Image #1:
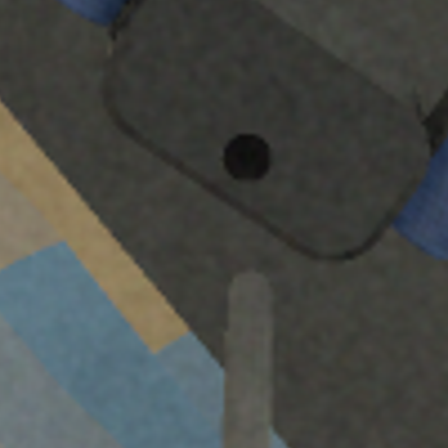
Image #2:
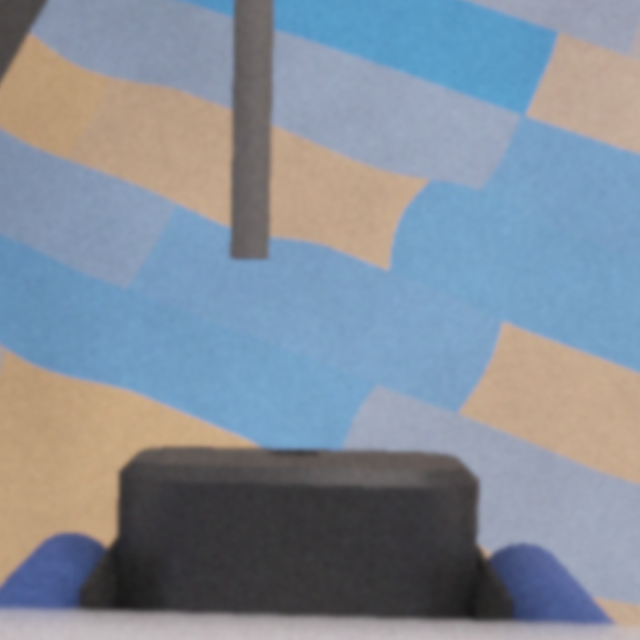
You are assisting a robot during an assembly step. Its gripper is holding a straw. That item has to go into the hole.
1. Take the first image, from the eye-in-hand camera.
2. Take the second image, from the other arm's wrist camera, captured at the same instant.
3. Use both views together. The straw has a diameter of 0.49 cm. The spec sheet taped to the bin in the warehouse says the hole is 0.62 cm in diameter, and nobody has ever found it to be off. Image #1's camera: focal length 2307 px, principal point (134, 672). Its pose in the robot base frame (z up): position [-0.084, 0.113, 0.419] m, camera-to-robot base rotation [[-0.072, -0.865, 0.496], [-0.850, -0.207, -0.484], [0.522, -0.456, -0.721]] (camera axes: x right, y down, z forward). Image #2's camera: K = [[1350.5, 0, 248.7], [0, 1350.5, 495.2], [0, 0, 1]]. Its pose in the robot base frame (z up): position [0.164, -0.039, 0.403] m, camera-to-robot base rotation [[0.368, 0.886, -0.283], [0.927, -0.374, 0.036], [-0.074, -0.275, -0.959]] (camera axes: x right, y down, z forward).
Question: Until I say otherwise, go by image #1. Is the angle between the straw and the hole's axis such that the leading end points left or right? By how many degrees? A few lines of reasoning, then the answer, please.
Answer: Leading end at (250, 291)
30 mm back along its center line: (247, 376)
If it were straight, that would be at (247, 376)
The difference has a component of 0.0 px left
At about 9.32 px/mm, that's 0.0 / 9.32 = 0.0 mm
Its back end leans asin(0.0 / 30) = 0° that way
Answer: 0°

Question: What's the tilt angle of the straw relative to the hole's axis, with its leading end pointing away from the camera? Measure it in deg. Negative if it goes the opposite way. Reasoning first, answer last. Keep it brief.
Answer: If it were straight, the straw would be seen about 18° from end-on
It's seen about 18° from end-on
Its back end leans 18 - 18 = 0°
Answer: 0

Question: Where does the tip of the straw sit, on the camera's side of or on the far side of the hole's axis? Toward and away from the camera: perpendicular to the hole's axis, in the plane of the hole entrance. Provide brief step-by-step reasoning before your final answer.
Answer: Image #1: leading end at (250, 291), hole at (247, 158)
Image #2: leading end at (249, 258), hole at (294, 452)
Let g be the gap along the axis, d the offset away from image #1's camera, and s the offset to the right in image #1
s ≈ 0.8 mm
In image #1 it looks 15.4 mm out along the axis: 0.25 g + 0.97 d - 0.01 s = 15.4
In image #2 it looks 24.0 mm out along the axis: 0.99 g + 0.09 d - 0.06 s = 24.0
Solving: g = 23.4 mm, d = 9.9 mm
Answer: far side
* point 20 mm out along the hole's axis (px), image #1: (245, 201)
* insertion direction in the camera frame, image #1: [0.05, -0.45, 0.89]
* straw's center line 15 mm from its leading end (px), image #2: (251, 135)
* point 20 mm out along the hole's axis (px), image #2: (298, 285)
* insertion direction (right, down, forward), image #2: [-0.02, 0.99, 0.14]
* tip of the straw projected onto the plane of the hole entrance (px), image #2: (246, 444)
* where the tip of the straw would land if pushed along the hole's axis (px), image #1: (251, 235)
